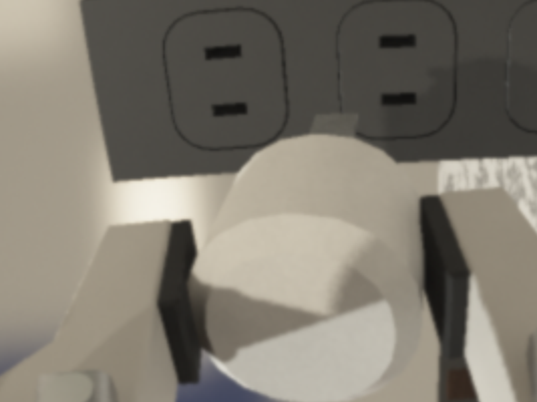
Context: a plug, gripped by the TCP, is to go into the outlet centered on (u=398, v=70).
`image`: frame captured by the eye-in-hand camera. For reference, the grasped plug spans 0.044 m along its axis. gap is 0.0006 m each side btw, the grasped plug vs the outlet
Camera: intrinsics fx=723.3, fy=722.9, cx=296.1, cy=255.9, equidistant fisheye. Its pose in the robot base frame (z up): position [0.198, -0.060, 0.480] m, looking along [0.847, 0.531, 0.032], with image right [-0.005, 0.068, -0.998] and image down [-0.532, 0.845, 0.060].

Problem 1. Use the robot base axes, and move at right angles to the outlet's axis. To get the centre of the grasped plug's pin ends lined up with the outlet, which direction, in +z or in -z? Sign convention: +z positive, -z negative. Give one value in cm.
-1.46
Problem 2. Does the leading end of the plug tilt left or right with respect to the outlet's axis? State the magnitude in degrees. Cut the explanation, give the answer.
right, 8.4 degrees
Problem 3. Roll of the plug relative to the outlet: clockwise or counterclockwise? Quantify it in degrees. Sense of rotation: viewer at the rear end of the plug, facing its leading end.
counterclockwise, 1.4 degrees
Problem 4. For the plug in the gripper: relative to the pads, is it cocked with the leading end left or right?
right
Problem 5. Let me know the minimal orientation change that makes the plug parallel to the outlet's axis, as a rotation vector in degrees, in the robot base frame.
[0, -9, 0]
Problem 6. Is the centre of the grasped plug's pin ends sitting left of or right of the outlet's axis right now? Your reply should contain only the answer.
left
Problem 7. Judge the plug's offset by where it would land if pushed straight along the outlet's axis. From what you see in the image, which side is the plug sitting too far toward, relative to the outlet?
The left
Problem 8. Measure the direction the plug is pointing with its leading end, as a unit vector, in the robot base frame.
[0.99, 0.00, -0.15]
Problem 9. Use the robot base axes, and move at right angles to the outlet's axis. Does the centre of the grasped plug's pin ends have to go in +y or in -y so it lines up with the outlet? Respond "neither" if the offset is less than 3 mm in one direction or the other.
neither
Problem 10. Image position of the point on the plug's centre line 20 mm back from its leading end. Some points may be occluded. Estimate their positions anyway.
(325, 219)
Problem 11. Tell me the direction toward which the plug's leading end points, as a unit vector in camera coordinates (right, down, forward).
[0.15, -0.53, 0.83]
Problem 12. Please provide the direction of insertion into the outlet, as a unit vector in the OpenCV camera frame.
[-0.01, -0.53, 0.85]
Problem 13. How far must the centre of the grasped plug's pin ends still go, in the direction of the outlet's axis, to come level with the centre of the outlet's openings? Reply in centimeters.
4.20 cm
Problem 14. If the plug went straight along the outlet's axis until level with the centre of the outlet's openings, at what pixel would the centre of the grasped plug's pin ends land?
(328, 73)
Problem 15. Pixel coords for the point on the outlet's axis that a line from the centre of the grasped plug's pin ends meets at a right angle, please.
(433, 152)
